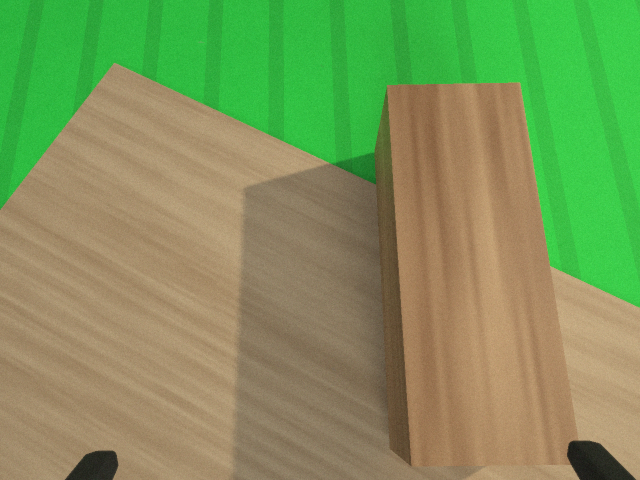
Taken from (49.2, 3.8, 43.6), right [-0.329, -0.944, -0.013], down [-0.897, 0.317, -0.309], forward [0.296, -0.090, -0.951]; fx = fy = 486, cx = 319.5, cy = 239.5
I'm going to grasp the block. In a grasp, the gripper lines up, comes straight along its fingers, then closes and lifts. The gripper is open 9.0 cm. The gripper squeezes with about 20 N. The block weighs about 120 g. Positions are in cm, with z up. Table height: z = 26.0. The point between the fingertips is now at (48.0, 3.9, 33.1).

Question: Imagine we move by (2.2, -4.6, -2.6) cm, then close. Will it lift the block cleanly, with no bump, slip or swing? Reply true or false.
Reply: false

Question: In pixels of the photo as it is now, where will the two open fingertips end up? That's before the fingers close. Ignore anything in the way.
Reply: (305, 303) and (636, 295)

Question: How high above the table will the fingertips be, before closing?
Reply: 4.5 cm
